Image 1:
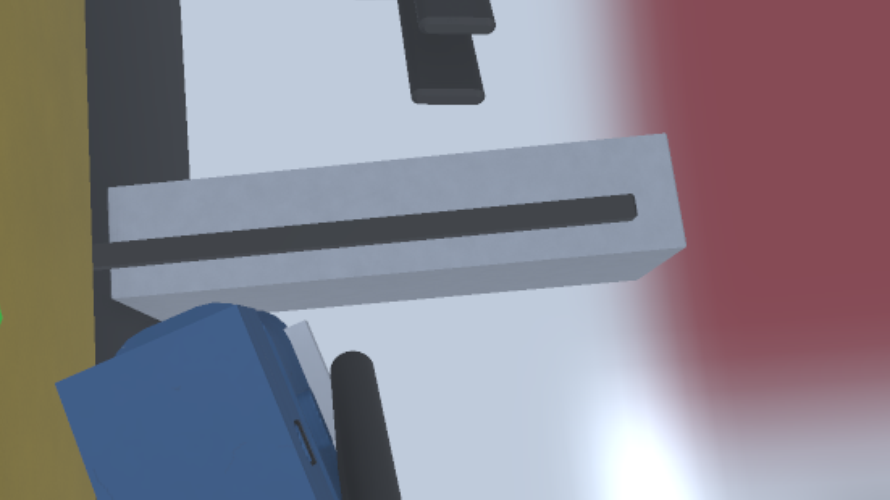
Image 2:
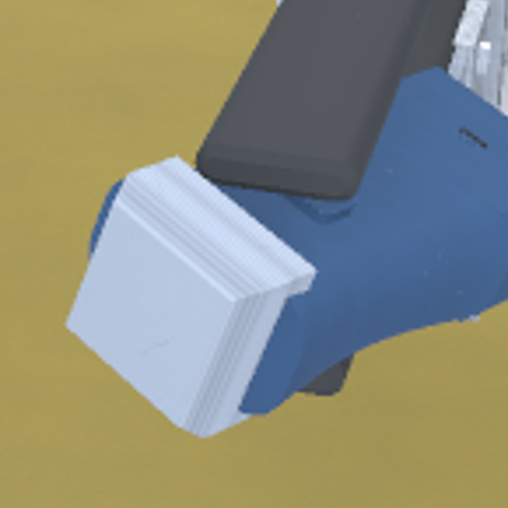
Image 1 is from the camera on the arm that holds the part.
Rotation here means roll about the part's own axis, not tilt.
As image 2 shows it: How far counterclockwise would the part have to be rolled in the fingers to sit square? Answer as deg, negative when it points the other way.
18
